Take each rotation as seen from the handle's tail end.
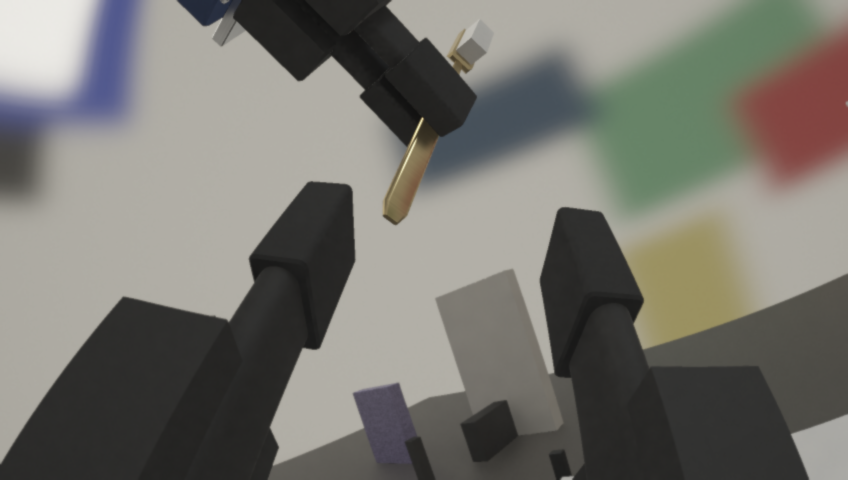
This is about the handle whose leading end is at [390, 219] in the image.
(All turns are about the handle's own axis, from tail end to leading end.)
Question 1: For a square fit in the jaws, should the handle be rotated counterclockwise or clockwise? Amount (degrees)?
5° counterclockwise
